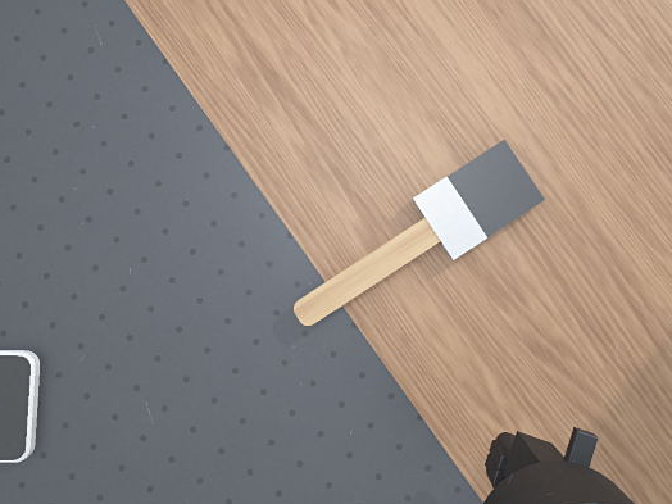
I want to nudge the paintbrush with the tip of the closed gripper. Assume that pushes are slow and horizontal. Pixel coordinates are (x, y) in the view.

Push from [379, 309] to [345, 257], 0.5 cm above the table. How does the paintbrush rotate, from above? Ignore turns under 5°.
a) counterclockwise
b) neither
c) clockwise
c

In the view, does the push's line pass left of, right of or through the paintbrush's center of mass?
Left of it

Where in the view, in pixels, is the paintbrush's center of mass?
[434, 228]

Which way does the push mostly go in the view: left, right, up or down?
up
